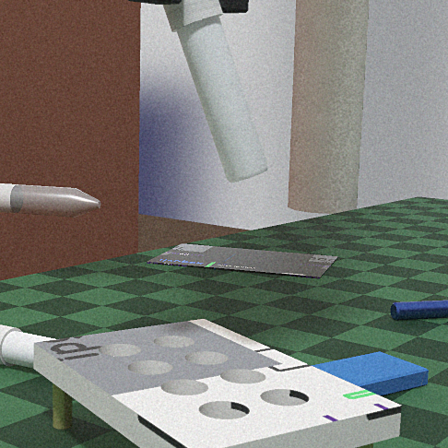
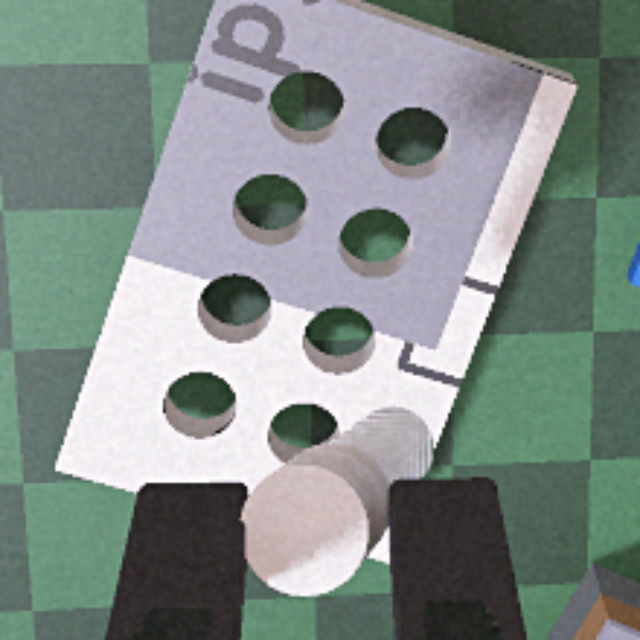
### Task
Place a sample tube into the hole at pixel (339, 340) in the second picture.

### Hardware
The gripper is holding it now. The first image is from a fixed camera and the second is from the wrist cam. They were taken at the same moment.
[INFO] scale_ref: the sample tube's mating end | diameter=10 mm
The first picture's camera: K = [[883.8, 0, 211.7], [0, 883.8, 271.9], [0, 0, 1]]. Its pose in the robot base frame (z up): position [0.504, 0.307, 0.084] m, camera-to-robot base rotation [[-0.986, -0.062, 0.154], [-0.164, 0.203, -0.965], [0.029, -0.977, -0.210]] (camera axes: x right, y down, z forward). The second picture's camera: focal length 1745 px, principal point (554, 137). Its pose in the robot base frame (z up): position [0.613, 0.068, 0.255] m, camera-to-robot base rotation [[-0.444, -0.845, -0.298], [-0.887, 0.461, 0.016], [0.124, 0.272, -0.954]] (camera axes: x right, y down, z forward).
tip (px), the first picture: (248, 176)
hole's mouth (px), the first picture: (243, 376)
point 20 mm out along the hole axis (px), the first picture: (246, 292)
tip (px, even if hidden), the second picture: (394, 446)
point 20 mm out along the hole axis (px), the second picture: (340, 398)
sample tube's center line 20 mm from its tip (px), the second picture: (362, 475)
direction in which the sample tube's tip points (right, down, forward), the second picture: [0.08, 0.02, 1.00]
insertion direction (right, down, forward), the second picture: [-0.12, -0.27, 0.95]
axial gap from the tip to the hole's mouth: 45 mm
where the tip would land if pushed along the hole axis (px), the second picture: (382, 308)
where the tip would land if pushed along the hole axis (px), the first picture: (241, 365)
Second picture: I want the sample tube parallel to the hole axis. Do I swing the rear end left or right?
right
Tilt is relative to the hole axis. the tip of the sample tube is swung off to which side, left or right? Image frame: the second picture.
right
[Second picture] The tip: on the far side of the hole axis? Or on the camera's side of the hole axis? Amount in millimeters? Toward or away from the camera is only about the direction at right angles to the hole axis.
5 mm to the camera's side
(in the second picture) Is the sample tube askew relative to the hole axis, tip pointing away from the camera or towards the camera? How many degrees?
17.5° away
